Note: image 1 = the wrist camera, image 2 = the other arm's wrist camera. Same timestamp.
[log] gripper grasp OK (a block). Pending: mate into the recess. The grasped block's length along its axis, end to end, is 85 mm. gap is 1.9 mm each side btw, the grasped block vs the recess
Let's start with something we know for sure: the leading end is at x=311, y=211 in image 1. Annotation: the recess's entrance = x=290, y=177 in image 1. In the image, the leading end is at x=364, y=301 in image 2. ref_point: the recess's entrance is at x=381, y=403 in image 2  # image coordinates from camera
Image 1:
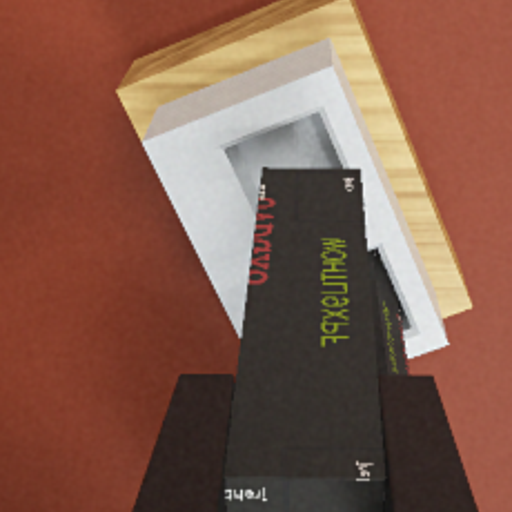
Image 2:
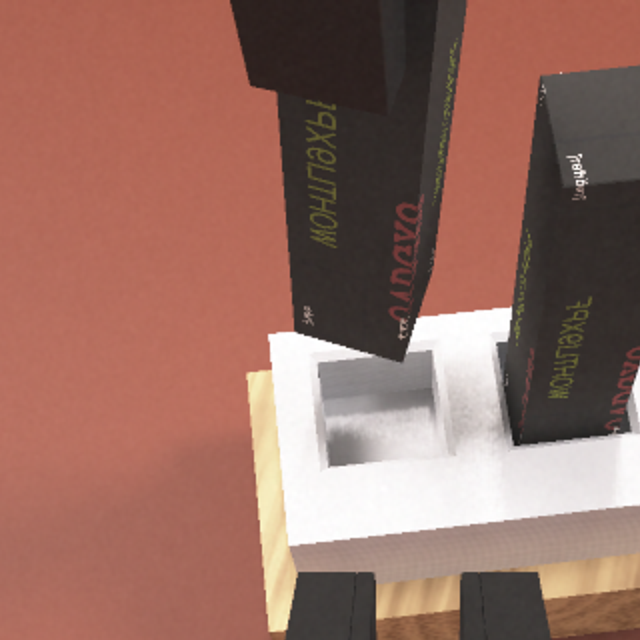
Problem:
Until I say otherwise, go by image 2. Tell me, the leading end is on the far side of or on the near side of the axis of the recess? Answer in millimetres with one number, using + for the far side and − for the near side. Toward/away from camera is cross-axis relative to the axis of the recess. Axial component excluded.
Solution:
5.2
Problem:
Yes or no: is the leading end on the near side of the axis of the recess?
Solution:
no
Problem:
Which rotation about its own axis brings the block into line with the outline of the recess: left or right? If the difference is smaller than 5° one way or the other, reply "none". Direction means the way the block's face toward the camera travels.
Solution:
right
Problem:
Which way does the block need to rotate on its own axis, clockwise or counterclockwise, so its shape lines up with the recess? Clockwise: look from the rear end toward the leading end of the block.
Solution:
counterclockwise
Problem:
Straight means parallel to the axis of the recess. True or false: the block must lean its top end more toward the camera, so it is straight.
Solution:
False
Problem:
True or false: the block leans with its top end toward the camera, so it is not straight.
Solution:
True
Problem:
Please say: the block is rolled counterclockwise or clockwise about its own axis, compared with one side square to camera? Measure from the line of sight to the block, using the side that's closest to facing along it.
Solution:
clockwise
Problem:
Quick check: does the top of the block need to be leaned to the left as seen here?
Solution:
Yes.
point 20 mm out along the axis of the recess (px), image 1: x=289, y=213
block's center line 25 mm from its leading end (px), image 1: x=309, y=278
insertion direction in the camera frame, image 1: [0.00, -0.37, 0.93]
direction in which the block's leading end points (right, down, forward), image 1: [0.01, -0.43, 0.90]
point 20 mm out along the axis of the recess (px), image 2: x=376, y=347
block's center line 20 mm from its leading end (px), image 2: x=366, y=230
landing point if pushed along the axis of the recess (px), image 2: x=371, y=380
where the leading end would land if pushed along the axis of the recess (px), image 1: x=311, y=164
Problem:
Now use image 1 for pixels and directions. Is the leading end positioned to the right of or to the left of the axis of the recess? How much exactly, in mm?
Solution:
4.3 mm right
